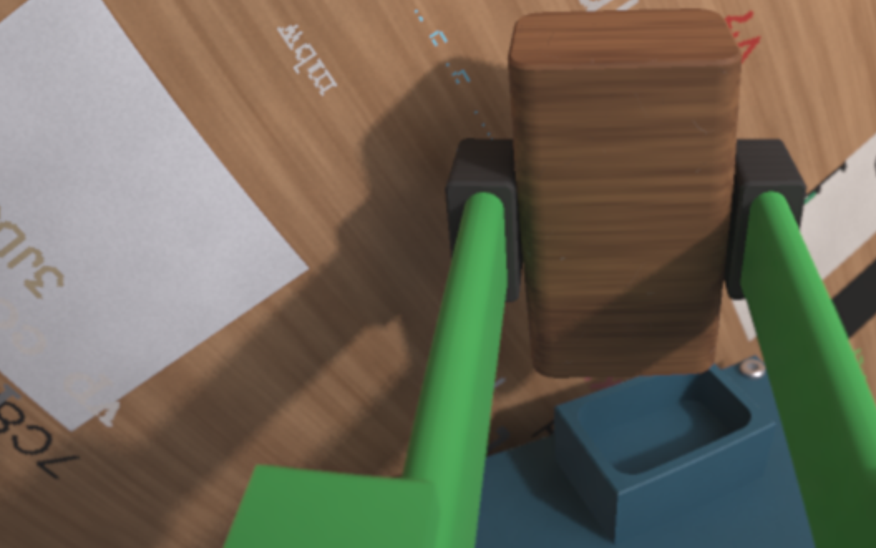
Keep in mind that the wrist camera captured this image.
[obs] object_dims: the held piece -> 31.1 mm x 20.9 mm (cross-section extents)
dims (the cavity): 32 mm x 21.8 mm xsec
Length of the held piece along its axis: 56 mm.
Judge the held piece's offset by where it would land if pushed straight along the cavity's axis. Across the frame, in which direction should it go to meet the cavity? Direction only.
right
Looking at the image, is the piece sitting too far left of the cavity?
Yes
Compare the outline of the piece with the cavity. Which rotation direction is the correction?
Counterclockwise
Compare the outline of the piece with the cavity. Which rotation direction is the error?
Clockwise
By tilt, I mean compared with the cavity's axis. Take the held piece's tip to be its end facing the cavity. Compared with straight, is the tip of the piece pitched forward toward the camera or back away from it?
The tip is pitched back away from the camera.
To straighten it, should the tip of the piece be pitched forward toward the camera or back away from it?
The tip should be pitched forward toward the camera.
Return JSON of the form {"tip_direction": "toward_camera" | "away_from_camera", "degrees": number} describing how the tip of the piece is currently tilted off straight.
{"tip_direction": "away_from_camera", "degrees": 3.4}
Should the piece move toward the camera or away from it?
away
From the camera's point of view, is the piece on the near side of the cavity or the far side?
The near side.
